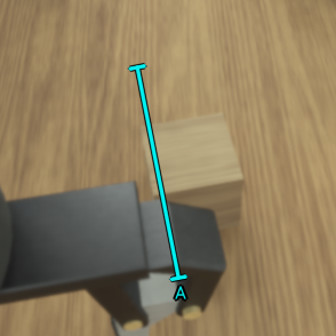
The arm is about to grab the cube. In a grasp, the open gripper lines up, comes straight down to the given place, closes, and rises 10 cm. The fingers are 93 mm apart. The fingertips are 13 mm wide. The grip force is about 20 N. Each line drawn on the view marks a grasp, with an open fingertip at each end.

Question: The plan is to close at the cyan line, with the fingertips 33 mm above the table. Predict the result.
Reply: The fingers miss it, and close on air.
